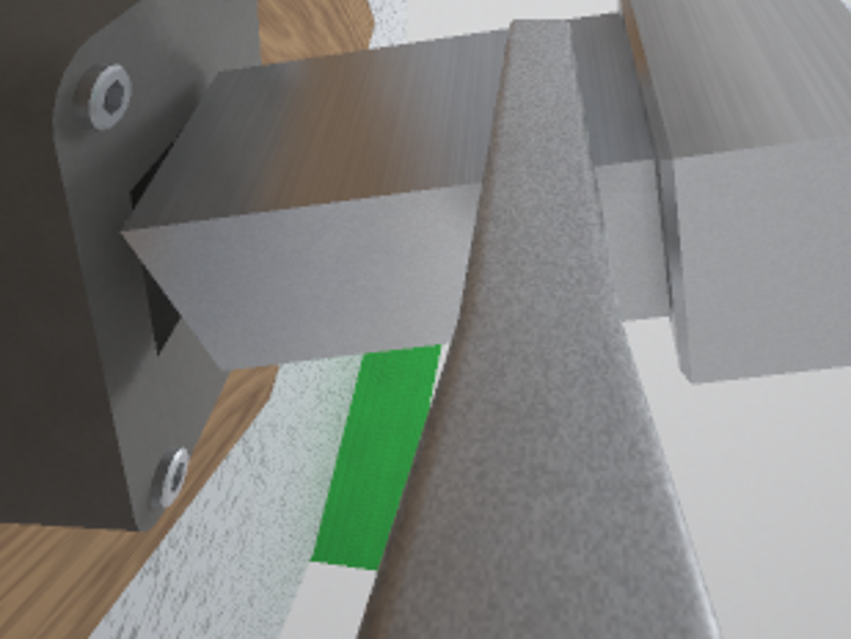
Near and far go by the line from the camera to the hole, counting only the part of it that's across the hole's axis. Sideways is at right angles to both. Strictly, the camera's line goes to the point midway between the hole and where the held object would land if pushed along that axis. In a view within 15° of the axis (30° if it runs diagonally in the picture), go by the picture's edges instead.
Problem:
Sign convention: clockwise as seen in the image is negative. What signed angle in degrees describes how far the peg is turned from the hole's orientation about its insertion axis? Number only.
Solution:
8

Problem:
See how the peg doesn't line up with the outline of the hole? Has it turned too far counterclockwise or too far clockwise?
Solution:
counterclockwise

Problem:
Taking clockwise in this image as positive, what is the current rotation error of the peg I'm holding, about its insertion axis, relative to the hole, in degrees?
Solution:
-8°

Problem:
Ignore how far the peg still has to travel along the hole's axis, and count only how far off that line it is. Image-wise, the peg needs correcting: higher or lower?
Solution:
Higher

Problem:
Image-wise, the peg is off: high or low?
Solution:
Low

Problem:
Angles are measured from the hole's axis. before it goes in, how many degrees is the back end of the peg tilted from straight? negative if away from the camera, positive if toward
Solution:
+10°

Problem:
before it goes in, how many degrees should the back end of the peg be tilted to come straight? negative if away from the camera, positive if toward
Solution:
-10°

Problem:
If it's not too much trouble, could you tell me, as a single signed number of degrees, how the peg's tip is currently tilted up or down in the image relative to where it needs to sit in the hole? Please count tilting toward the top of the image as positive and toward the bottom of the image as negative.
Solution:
-11°

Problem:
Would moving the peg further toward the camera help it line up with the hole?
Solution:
No

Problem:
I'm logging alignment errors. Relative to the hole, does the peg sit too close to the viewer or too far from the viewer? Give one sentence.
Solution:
It sits too close to the viewer.

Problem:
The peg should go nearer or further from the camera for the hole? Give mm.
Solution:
Further, 5.3 mm.
